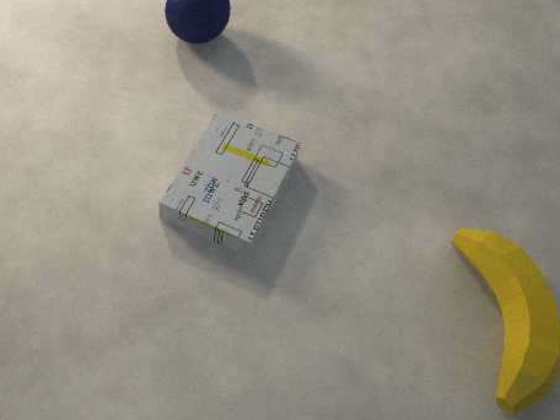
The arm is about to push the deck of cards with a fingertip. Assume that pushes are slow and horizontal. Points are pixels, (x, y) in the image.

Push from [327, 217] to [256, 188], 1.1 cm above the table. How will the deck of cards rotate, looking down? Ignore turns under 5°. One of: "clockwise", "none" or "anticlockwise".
none
